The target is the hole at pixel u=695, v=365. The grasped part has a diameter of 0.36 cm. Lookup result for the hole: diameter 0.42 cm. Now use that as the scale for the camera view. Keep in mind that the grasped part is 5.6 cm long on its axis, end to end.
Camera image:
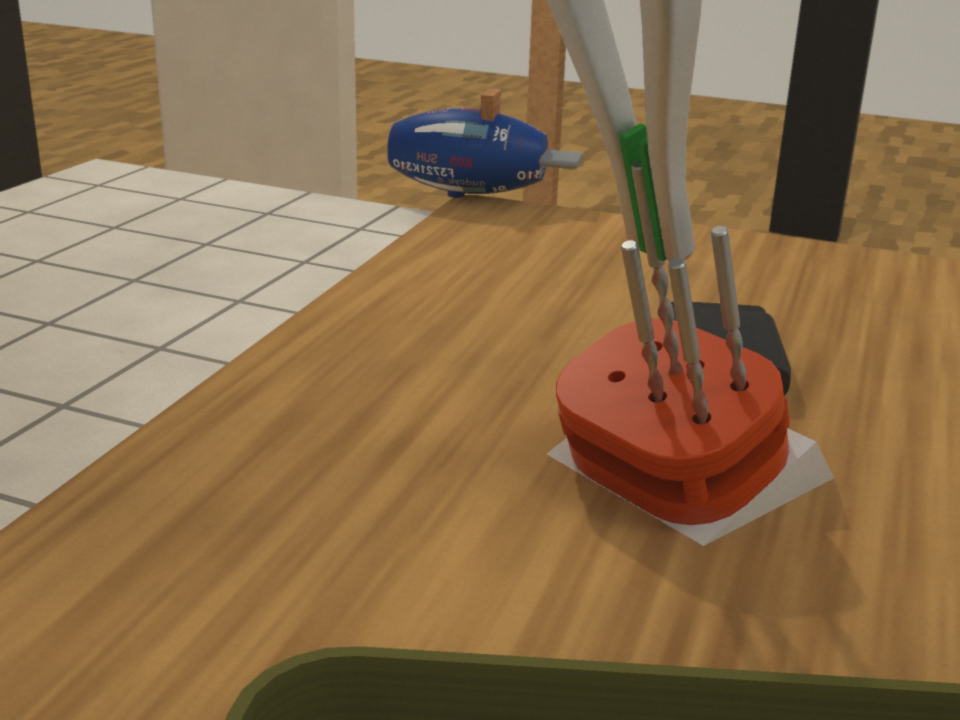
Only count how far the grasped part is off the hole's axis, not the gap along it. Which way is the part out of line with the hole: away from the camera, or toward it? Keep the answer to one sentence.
It is out of line toward the camera.

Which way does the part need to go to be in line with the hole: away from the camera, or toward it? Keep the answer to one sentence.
It needs to go away from the camera.

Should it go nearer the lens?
No

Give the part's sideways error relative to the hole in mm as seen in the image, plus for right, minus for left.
-4.8 mm
